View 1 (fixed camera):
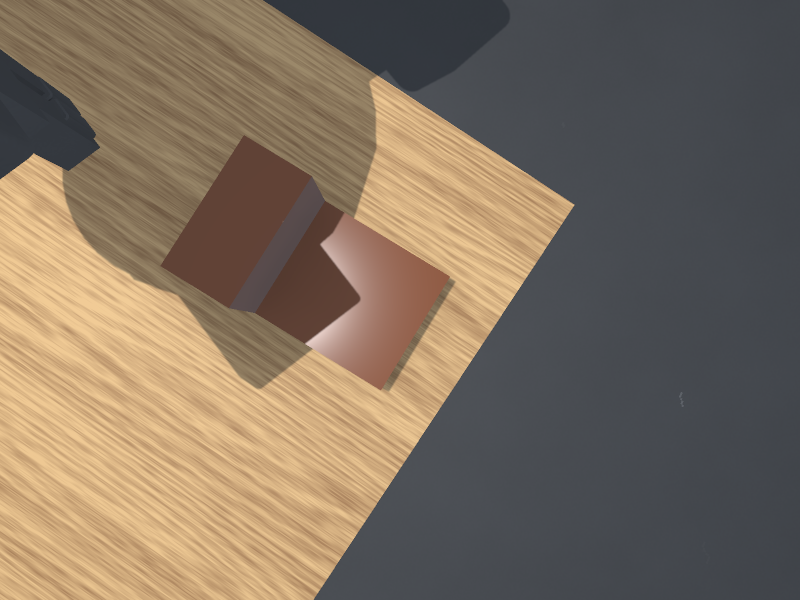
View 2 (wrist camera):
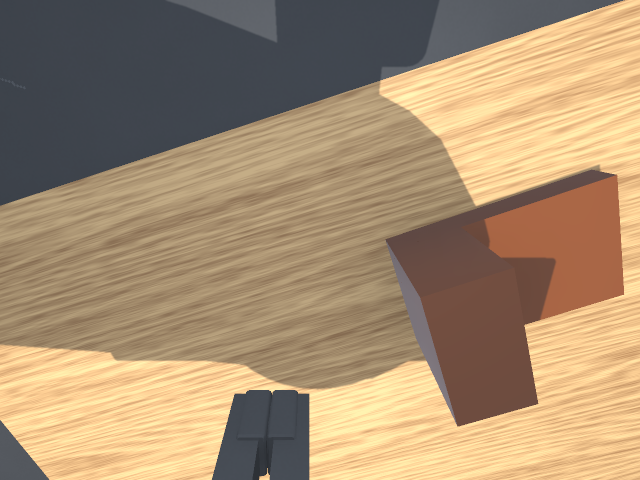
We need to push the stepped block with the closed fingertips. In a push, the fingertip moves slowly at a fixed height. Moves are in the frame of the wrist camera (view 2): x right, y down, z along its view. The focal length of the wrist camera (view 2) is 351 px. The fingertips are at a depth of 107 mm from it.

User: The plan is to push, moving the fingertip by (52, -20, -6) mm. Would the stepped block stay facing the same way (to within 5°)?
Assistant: Yes
